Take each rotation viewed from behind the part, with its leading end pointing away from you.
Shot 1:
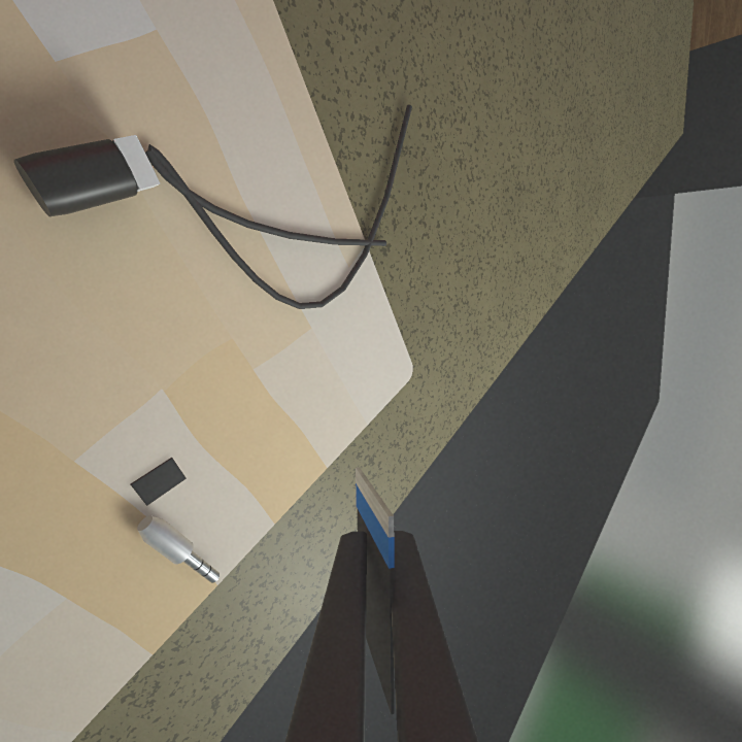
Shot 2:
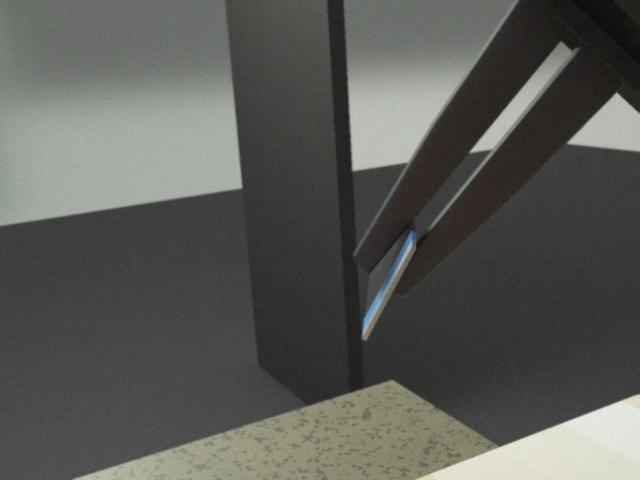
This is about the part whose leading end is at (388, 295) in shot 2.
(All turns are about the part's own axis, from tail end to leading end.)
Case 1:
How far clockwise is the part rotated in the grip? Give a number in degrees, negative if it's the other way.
16
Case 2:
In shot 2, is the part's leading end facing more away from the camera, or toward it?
toward
